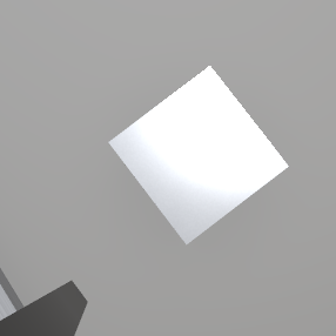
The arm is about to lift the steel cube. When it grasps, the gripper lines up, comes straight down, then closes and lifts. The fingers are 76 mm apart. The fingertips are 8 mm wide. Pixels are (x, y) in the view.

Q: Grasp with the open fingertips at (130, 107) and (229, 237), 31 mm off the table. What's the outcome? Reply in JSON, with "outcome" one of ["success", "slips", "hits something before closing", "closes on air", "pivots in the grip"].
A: {"outcome": "success"}
